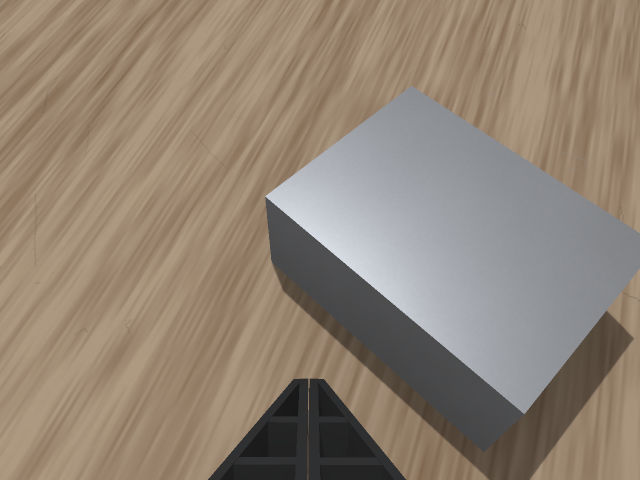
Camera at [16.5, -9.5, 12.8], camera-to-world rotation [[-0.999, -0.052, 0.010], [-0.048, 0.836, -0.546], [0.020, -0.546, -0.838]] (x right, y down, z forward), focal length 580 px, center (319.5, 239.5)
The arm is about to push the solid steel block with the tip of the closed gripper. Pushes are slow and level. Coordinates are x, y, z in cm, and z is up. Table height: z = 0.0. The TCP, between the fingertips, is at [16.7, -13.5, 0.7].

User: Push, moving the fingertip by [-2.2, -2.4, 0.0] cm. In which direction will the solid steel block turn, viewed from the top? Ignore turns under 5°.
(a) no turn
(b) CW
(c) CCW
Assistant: a

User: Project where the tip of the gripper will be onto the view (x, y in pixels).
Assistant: [408, 298]

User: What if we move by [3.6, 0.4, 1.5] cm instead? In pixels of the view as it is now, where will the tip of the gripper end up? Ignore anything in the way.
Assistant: [113, 379]
